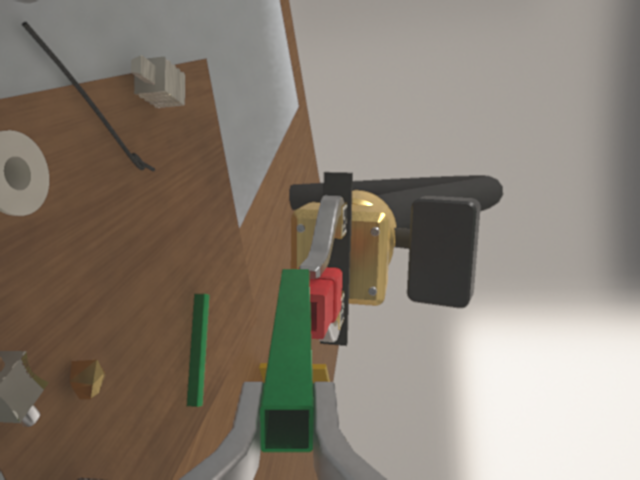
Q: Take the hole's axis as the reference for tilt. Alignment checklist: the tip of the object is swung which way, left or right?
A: left
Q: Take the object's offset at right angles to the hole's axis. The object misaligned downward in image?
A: No
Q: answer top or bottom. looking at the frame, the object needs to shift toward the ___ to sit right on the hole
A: bottom
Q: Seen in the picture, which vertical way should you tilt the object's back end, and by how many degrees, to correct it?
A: Up, 3°
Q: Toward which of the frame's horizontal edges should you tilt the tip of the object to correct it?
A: Toward the bottom edge
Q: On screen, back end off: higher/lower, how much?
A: Lower, 3°
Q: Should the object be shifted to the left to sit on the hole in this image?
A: No
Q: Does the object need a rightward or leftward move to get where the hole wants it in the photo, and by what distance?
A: Rightward, 1.9 mm
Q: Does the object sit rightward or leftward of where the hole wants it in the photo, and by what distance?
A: Leftward, 1.9 mm
